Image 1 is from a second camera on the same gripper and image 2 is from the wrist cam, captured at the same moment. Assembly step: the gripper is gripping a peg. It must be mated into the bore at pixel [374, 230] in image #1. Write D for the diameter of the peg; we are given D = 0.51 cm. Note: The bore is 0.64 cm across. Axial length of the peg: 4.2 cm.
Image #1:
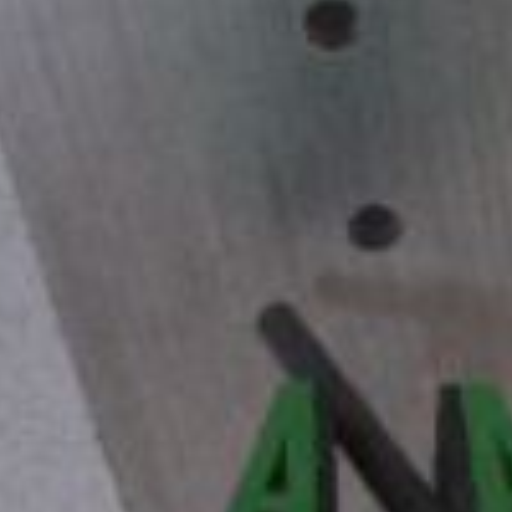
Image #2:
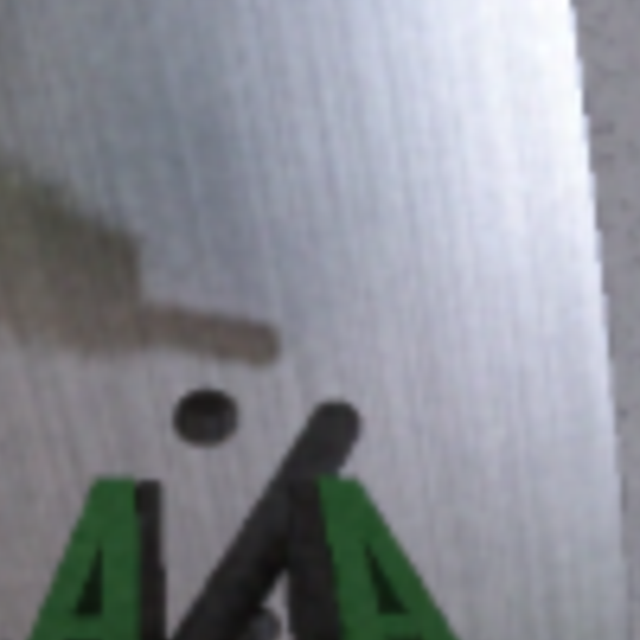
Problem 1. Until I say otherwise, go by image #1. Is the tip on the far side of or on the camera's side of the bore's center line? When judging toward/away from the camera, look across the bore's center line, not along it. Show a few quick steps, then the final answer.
Image #1: tip at (276, 321), bore at (374, 230)
Image #2: tip at (336, 423), bore at (206, 419)
Let g be the gap along the axis, d the offset away from image #1's camera, and s the offset to the right in image #1
s ≈ -11.8 mm
In image #1 it looks 9.5 mm out along the axis: 0.48 g + 0.88 d + 0.06 s = 9.5
In image #2 it looks 1.5 mm out along the axis: 0.48 g - 0.87 d - 0.06 s = 1.5
Solving: g = 11.4 mm, d = 5.4 mm
Answer: Far side
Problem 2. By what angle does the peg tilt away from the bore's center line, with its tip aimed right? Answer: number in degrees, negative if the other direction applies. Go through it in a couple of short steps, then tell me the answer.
Tip at (276, 321)
30 mm back along its center line: (384, 468)
If it were straight, that would be at (270, 484)
The difference has a component of 113.5 px right
At about 10.21 px/mm, that's 113.5 / 10.21 = 11.1 mm
Its back end leans asin(11.1 / 30) = 22° that way, so its tip points left
Answer: -22
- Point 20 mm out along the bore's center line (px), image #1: (382, 318)
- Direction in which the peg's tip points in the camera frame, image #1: [-0.37, -0.39, 0.84]
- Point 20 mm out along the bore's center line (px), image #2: (214, 525)
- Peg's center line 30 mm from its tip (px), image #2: (233, 596)
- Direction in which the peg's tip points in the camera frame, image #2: [0.37, -0.35, 0.86]
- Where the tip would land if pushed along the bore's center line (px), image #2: (324, 367)
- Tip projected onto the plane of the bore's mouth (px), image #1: (278, 271)
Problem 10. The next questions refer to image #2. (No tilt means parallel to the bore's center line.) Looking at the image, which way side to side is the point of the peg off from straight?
Right
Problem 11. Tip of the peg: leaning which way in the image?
Right
